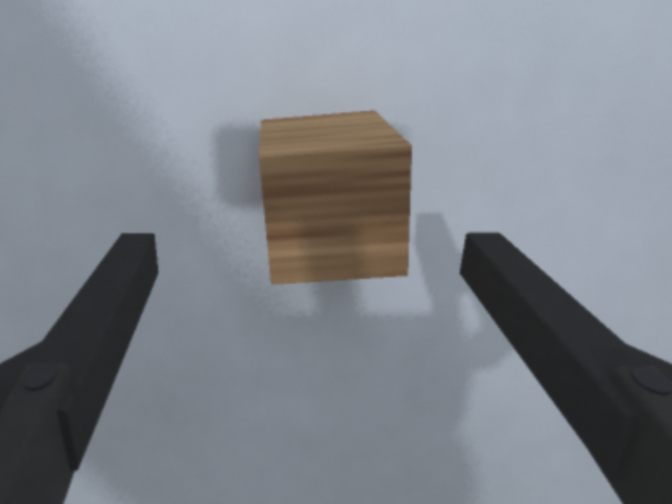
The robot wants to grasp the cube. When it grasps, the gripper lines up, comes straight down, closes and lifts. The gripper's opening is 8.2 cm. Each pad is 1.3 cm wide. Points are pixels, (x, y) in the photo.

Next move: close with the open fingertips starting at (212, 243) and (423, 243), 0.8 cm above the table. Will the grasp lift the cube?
No.
